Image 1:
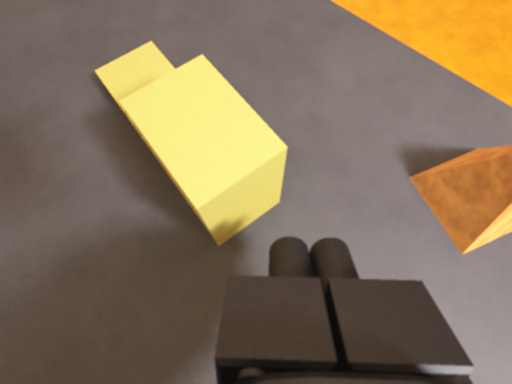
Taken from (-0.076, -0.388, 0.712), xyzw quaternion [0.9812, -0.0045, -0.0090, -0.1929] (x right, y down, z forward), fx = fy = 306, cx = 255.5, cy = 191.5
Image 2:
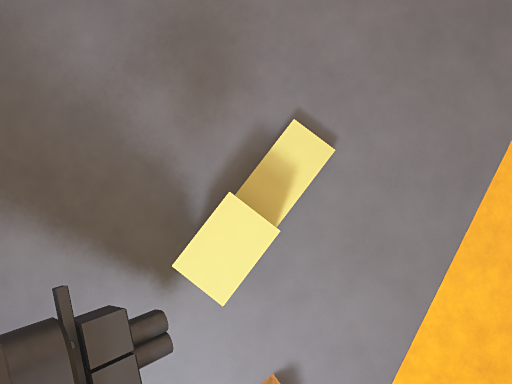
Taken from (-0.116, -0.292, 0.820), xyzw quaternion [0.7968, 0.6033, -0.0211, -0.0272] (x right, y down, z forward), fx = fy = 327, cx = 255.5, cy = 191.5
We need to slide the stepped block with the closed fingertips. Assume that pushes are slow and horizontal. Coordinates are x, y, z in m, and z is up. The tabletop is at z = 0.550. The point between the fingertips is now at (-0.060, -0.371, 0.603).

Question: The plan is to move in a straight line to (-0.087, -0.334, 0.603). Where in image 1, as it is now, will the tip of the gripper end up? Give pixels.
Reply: (232, 169)

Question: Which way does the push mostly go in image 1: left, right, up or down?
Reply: up

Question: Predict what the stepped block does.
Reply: It slides along with almost no turn.
